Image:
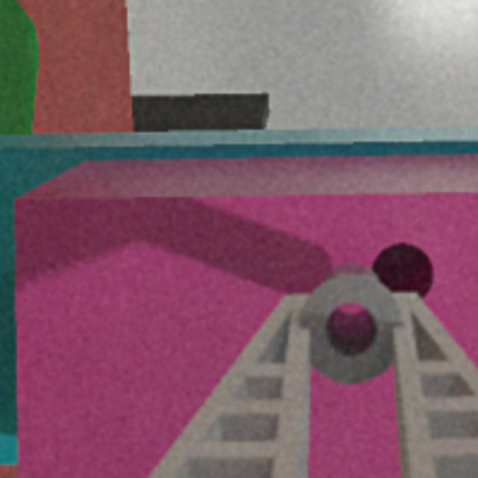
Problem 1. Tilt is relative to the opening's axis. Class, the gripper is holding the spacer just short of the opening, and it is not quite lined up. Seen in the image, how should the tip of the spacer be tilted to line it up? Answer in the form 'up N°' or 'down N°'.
up 8°
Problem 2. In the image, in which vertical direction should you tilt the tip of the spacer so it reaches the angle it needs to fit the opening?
Up
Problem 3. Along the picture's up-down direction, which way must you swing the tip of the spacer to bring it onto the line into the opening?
Upward
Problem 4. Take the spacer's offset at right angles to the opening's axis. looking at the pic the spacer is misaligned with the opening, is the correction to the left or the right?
to the right
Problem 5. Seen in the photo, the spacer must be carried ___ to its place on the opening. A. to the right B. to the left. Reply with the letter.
A
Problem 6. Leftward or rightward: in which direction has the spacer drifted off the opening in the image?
Leftward
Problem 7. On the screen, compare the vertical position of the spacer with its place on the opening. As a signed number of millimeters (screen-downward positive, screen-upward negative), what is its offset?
+1 mm
